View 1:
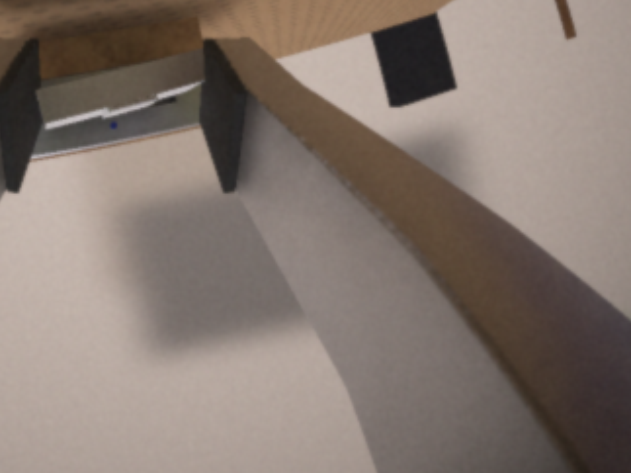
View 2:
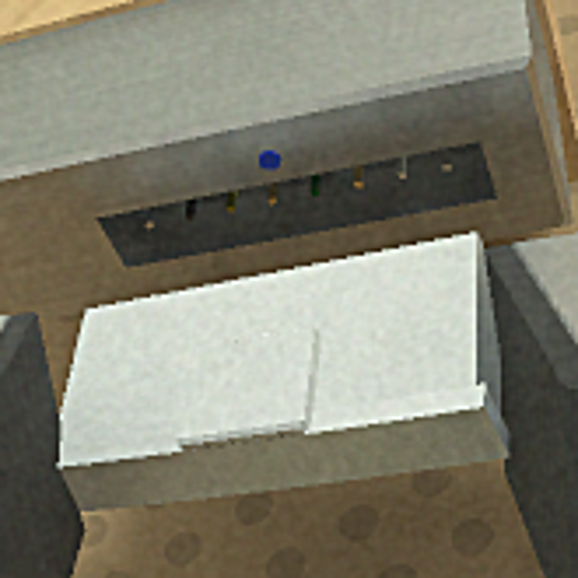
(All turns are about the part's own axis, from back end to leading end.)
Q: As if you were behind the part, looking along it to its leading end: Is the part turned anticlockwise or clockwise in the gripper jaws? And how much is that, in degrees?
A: 17° anticlockwise

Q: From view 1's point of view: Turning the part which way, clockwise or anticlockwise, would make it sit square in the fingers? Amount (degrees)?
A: 17° clockwise

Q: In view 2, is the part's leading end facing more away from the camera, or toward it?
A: away

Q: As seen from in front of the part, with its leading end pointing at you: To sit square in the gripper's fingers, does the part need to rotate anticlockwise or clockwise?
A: anticlockwise
